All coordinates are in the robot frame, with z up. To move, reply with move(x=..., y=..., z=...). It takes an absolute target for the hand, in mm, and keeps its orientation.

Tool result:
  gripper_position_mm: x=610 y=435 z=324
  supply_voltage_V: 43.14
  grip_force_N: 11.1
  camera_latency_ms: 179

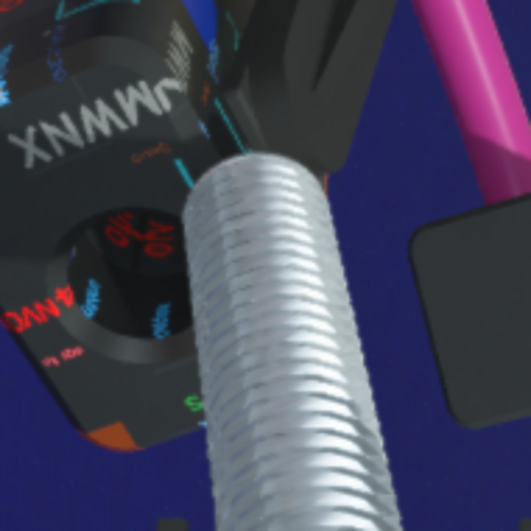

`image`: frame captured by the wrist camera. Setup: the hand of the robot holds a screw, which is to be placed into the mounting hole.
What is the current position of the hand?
x=610 y=435 z=324
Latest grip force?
11.1 N
